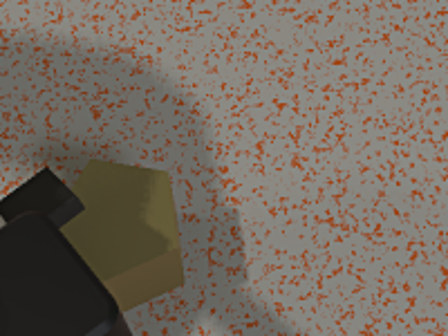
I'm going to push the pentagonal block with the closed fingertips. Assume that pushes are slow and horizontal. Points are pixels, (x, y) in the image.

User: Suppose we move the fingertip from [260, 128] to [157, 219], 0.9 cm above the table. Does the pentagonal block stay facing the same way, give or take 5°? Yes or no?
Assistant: Yes
